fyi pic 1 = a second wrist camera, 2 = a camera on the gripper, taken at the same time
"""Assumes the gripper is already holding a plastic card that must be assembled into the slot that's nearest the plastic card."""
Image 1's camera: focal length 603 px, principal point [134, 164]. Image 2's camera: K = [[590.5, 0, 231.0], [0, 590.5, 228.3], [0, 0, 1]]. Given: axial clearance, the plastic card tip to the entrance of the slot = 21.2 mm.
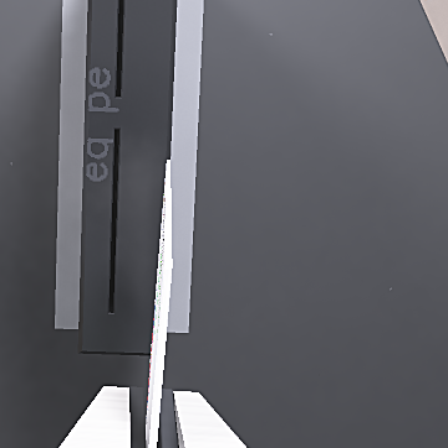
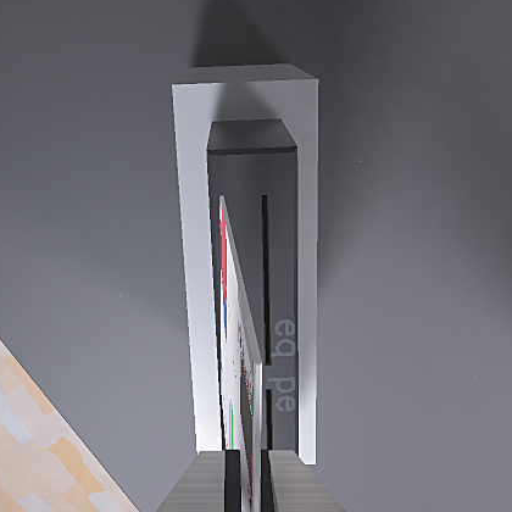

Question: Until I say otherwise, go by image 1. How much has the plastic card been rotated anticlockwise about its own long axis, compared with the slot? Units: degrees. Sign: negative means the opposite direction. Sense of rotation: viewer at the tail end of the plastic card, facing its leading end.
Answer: -2.2
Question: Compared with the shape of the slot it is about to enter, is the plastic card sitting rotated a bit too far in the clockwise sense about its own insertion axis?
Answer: Yes
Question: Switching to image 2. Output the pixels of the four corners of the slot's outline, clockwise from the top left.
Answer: [262, 198], [267, 198], [270, 361], [265, 362]
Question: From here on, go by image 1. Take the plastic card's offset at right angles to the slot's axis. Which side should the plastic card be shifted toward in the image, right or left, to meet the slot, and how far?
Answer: Left, 12 mm
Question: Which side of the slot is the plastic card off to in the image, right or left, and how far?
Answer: Right, 12 mm
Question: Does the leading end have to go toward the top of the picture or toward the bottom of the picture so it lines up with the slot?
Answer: up
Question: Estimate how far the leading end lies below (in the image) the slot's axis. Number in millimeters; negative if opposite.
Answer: +6
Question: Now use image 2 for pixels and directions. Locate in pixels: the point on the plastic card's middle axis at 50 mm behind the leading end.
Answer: [235, 403]
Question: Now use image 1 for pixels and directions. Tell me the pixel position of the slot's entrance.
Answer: [114, 222]
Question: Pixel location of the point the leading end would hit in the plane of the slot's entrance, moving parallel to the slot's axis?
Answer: [156, 244]
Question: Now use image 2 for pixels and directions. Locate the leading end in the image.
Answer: [222, 297]
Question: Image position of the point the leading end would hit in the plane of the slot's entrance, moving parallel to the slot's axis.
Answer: [223, 266]
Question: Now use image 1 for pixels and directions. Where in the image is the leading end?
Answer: [159, 263]
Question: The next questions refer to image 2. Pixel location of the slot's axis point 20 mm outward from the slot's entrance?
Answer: [270, 314]
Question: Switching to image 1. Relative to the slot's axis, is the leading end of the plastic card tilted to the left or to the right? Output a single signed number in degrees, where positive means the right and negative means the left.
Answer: +3.5
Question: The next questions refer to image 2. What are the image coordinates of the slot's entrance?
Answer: [266, 284]
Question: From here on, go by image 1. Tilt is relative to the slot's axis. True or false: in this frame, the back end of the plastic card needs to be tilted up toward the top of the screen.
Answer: True
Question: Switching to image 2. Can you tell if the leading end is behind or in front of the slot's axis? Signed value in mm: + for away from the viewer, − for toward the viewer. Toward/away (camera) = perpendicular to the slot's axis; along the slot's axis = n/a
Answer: -6
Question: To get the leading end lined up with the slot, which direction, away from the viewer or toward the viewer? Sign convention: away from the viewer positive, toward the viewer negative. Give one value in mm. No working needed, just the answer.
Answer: +6
